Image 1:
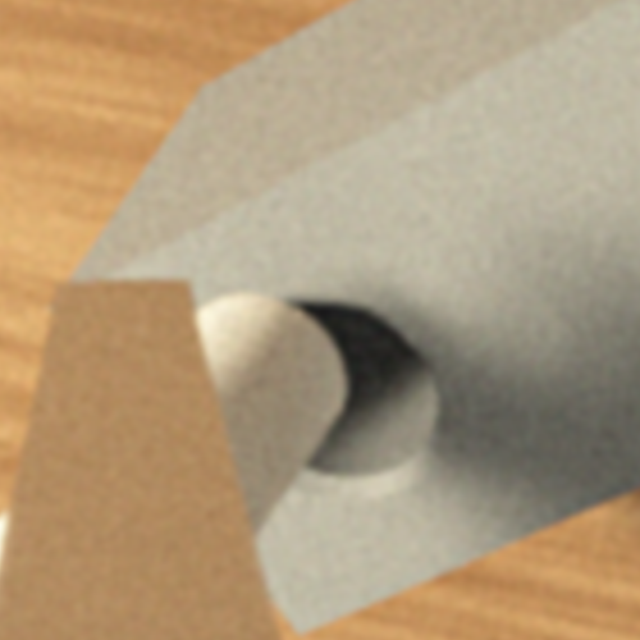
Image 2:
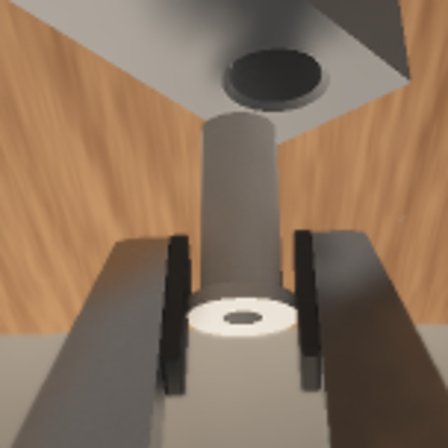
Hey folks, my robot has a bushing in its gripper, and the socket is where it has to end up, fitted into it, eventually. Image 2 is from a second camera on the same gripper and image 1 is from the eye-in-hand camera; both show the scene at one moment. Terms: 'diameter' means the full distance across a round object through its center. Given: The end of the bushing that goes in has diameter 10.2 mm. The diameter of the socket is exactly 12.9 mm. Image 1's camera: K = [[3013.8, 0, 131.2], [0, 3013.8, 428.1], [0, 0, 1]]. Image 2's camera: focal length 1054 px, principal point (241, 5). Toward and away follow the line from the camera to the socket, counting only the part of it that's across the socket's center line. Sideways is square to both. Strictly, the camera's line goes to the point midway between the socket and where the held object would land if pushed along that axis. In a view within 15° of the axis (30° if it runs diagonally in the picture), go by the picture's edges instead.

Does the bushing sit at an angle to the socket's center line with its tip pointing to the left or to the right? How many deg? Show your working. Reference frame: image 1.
Tip at (264, 370)
10 mm back along its center line: (200, 458)
If it were straight, that would be at (213, 461)
The difference has a component of 12.0 px to the left
At about 17.66 px/mm, that's 12.0 / 17.66 = 0.7 mm
Its tail end leans asin(0.7 / 10) = 4° that way, so its tip points to the right
Final answer: 4° right

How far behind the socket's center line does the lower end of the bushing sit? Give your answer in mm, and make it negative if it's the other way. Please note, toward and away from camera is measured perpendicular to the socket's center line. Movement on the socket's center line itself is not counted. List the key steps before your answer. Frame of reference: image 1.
Image 1: tip at (264, 370), socket at (330, 399)
Image 2: tip at (238, 130), socket at (276, 81)
Let g be the gap along the axis, d the offset away from image 1's camera, and s the offset to the right in image 1
s ≈ -4.4 mm
In image 1 it looks 0.3 mm out along the axis: 0.59 g + 0.81 d + 0.02 s = 0.3
In image 2 it looks -5.4 mm across the axis (right is positive): 0.92 d + 0.38 s = -5.4
Solving: g = 6.2 mm, d = -4.1 mm
Final answer: -4.1

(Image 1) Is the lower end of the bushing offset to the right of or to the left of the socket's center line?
Left

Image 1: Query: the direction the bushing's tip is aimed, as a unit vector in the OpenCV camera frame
[0.39, -0.52, 0.76]

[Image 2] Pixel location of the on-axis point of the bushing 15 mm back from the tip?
(240, 234)

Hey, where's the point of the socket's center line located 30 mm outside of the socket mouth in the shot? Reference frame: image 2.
(285, 286)

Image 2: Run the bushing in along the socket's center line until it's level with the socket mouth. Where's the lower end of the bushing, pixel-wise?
(237, 93)

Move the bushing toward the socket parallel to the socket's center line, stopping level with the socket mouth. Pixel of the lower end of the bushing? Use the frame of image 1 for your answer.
(293, 318)
